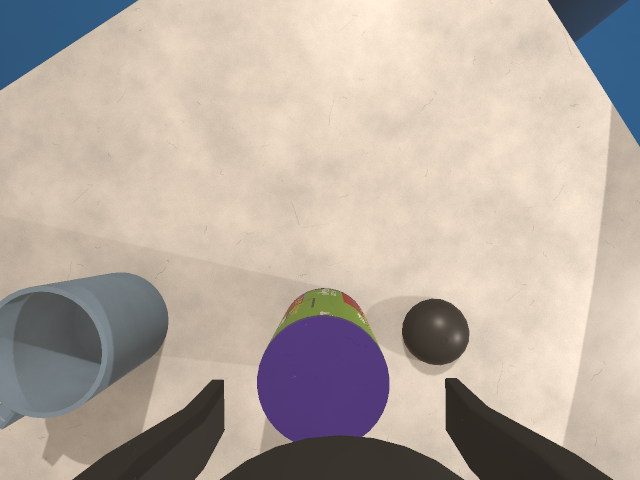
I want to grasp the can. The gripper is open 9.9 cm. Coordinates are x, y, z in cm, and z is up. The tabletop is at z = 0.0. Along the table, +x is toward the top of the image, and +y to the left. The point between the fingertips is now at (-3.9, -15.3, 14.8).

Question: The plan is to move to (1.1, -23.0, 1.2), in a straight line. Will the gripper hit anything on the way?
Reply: Yes
